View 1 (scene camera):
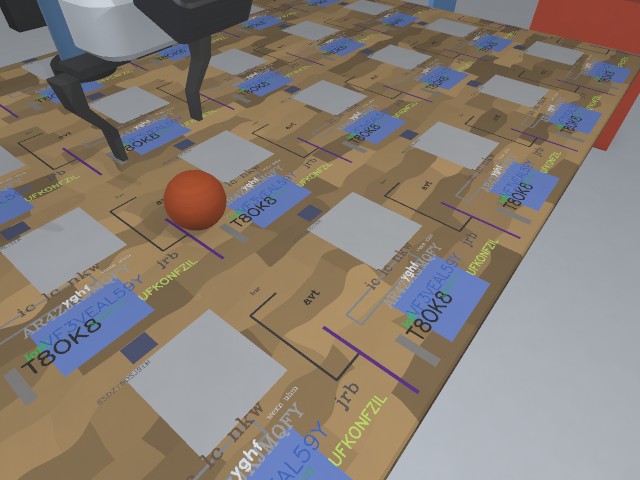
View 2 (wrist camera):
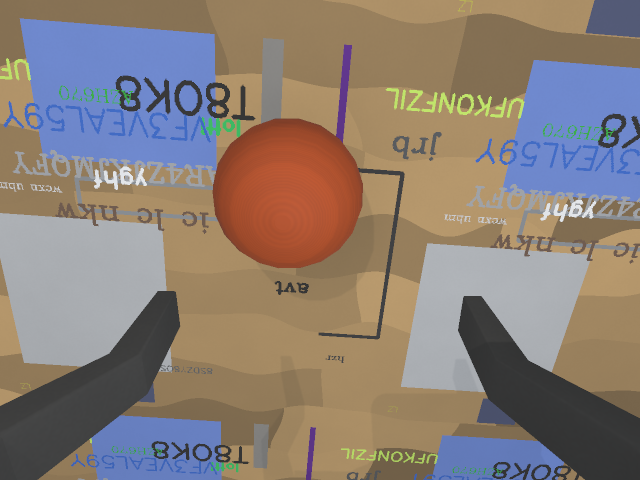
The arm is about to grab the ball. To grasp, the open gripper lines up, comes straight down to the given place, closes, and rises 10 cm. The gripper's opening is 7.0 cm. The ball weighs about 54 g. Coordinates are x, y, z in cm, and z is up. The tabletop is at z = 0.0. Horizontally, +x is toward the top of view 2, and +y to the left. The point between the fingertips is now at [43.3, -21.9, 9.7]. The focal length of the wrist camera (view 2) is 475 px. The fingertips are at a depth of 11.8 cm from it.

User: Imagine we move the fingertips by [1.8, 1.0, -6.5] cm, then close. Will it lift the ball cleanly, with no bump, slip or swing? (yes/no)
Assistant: yes

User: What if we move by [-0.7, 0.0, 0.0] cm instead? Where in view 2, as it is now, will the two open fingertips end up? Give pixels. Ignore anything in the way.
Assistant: [181, 334] and [457, 338]
